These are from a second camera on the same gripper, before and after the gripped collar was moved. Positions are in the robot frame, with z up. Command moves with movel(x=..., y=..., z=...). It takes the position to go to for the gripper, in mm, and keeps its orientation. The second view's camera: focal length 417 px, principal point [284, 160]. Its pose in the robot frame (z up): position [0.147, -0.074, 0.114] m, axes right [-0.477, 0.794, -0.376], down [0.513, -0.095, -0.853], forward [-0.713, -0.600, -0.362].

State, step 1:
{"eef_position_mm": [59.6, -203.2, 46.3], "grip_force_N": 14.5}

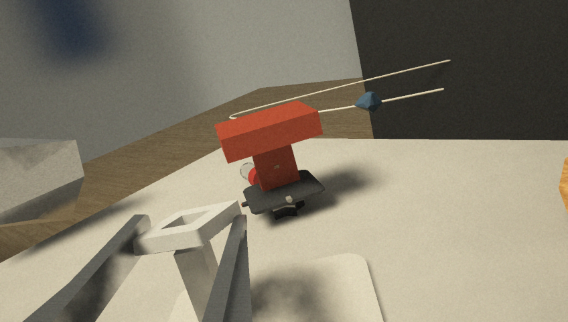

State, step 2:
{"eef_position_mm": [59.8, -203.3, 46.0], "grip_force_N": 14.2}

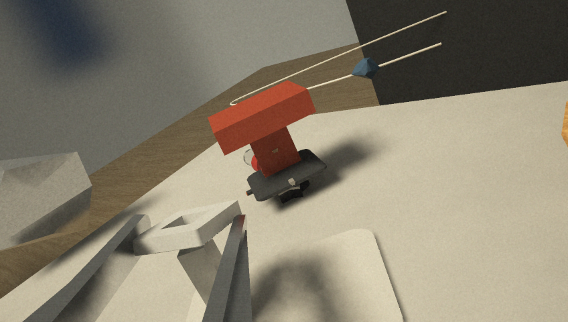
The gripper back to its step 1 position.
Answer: movel(x=59.6, y=-203.2, z=46.3)
